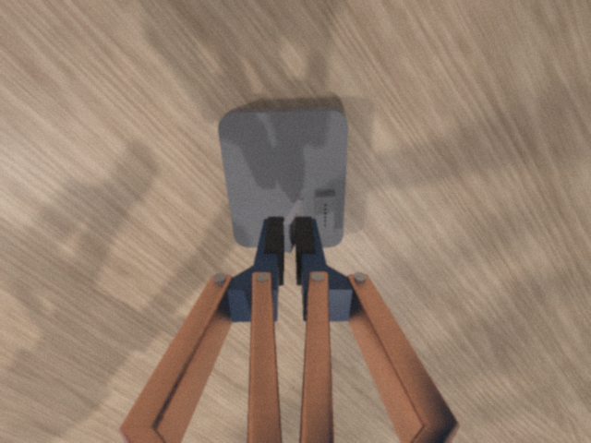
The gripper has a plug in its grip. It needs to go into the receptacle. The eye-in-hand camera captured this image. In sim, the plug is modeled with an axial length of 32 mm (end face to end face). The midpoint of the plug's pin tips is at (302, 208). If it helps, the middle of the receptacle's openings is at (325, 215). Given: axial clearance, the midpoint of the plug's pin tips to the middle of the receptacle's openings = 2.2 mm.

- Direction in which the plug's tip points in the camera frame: [0.25, -0.46, 0.85]
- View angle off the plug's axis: 29°
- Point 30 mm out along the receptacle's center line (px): (327, 245)
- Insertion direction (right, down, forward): [0.04, -0.50, 0.86]
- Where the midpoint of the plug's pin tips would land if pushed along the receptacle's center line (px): (303, 206)
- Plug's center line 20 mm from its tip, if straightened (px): (302, 227)
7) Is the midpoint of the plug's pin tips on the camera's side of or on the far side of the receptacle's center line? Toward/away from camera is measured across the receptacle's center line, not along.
Camera's side
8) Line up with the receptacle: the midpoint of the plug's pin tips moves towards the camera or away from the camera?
Away
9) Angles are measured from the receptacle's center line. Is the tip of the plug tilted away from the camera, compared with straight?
Yes
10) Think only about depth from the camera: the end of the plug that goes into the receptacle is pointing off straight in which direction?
Away from the camera
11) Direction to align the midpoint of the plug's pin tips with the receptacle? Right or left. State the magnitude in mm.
12 mm right
